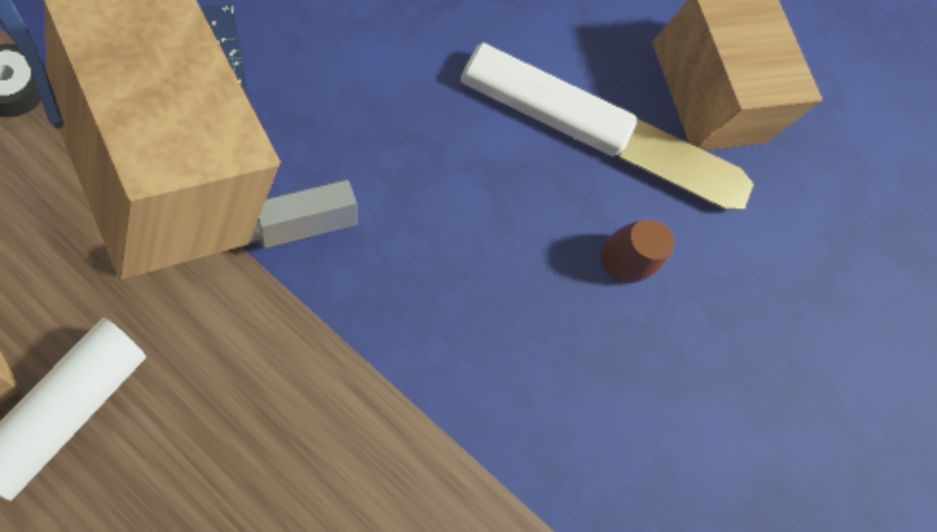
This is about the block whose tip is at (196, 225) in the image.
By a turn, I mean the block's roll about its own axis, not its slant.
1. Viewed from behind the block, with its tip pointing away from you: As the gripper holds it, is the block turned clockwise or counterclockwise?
Counterclockwise

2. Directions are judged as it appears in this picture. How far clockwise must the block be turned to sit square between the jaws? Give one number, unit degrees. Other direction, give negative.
-21
